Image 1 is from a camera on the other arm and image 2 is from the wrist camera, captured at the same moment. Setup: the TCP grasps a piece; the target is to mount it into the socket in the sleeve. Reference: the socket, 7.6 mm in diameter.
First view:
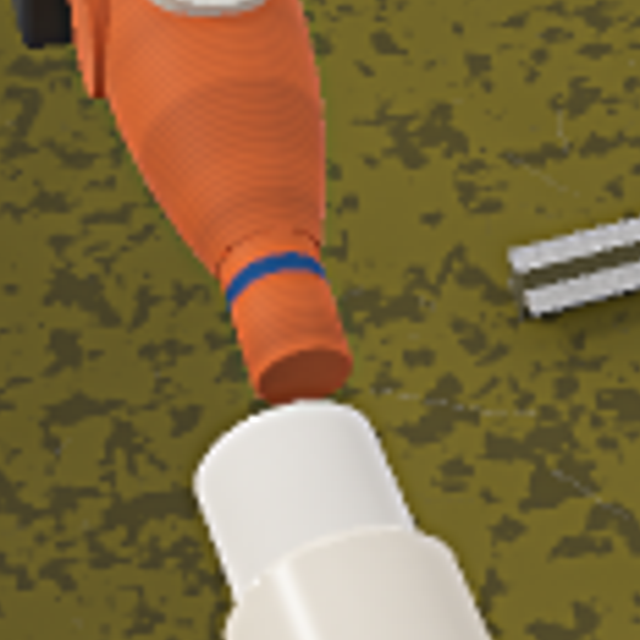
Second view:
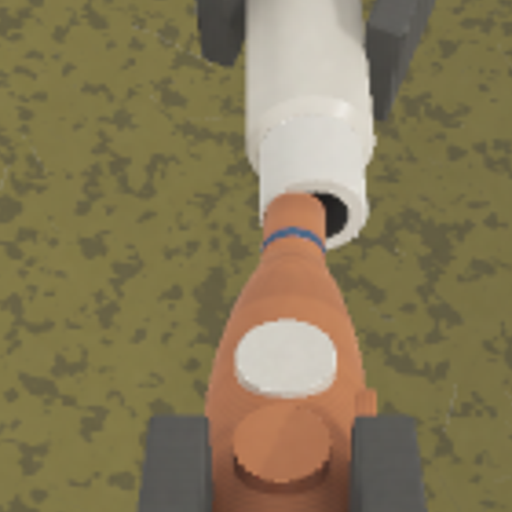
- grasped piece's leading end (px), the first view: (304, 378)
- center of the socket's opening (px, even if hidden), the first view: (283, 459)
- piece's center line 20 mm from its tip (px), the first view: (230, 140)
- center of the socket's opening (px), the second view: (313, 217)
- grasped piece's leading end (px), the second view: (295, 214)
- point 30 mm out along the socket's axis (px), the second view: (324, 437)
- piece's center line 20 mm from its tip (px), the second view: (288, 347)
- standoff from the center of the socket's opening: 3.2 mm
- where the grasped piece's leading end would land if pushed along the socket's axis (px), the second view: (294, 193)
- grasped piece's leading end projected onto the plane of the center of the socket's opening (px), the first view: (320, 416)

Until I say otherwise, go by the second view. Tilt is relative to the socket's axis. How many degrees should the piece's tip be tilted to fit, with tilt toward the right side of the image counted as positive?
-3°

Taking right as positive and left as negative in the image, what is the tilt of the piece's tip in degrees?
3°

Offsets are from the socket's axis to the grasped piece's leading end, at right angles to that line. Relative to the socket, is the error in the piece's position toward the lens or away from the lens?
Toward the lens

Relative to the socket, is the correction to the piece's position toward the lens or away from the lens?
Away from the lens

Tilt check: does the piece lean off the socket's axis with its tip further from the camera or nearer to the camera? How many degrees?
5° further

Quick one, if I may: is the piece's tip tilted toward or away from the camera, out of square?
Away

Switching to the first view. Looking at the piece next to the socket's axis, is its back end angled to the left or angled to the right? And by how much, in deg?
5° right

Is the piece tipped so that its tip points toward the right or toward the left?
Its tip points toward the left.
